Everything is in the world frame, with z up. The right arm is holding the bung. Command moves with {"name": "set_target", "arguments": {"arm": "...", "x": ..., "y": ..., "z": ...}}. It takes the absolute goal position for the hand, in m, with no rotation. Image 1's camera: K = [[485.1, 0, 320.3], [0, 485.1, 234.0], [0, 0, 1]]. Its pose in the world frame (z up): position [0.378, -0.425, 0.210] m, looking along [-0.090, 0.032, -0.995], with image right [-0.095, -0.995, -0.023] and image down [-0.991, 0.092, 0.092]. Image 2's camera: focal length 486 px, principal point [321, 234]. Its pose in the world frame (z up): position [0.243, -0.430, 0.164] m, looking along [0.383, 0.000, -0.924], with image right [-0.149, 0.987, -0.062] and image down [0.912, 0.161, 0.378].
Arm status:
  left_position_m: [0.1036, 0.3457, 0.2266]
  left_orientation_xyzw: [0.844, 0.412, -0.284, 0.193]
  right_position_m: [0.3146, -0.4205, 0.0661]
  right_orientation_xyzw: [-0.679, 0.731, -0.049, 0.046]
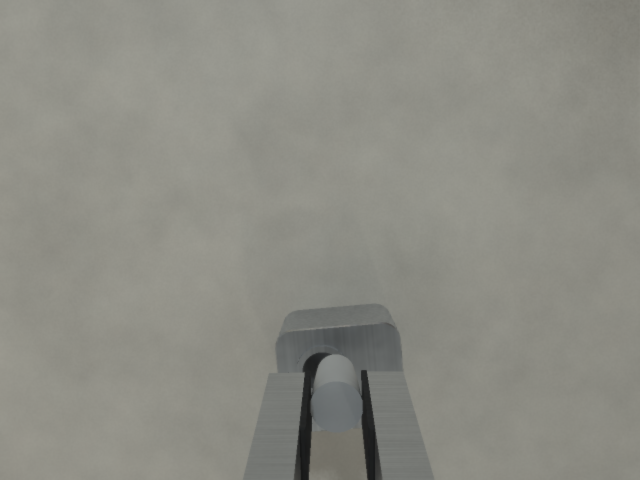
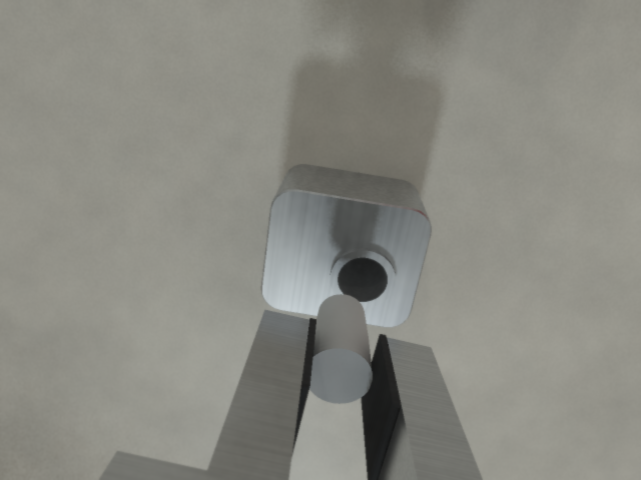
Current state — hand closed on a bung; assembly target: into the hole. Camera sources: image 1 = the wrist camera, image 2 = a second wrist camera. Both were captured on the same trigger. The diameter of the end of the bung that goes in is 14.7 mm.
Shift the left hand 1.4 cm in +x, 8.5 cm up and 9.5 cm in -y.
{"name": "set_target", "arguments": {"arm": "left", "x": 0.1176, "y": 0.2507, "z": 0.3116}}
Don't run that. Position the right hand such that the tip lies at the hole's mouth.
{"name": "set_target", "arguments": {"arm": "right", "x": 0.3100, "y": -0.4151, "z": 0.0522}}
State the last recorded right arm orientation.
[-0.679, 0.731, -0.049, 0.046]
